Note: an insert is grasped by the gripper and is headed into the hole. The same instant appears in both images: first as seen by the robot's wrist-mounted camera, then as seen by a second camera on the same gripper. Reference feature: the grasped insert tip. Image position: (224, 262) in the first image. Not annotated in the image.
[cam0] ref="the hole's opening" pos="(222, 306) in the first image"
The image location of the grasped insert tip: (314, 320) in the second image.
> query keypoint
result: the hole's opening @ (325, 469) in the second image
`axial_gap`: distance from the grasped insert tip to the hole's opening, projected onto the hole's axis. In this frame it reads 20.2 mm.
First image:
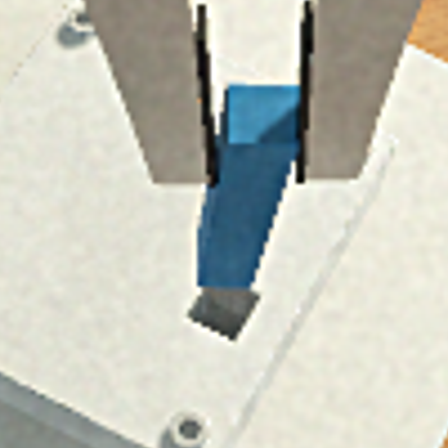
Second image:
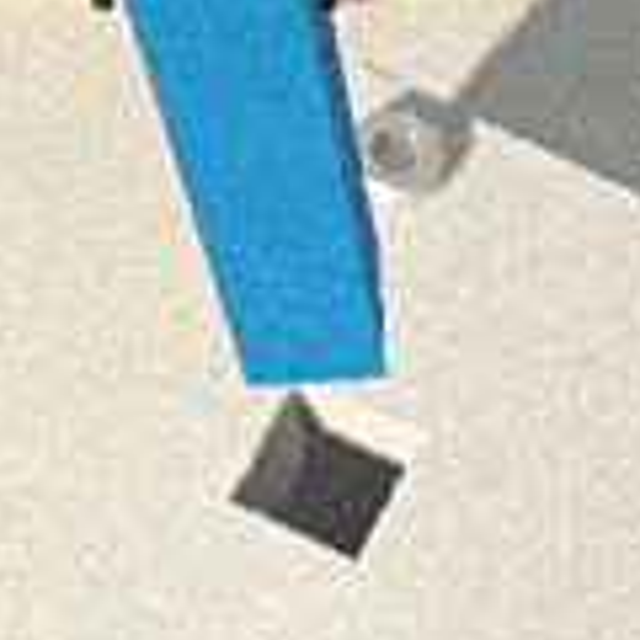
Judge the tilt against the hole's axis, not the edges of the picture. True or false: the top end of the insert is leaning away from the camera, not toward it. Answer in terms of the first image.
False

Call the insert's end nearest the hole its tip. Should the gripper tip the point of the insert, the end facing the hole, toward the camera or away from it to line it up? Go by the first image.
Toward the camera

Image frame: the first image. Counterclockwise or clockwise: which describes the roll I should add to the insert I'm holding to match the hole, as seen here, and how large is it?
Clockwise, 29°.

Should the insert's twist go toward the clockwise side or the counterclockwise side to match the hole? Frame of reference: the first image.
clockwise

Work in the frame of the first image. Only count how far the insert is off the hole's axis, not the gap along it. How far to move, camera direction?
1.0 mm away from the camera.

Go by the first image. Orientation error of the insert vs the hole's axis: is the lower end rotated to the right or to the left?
Left

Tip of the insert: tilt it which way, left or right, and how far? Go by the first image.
4° to the right
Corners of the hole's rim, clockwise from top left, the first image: (211, 271), (260, 296), (234, 342), (184, 317)
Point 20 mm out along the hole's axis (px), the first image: (225, 256)
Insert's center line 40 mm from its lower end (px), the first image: (256, 137)
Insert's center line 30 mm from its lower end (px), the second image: (241, 37)
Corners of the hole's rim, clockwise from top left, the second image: (295, 380), (420, 440), (357, 559), (230, 498)
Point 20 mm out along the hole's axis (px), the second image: (310, 338)
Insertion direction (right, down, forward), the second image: [-0.04, 0.20, 0.98]
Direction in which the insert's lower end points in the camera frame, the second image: [0.03, 0.23, 0.97]
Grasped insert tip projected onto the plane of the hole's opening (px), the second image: (329, 454)
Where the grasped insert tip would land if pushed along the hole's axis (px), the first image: (221, 312)
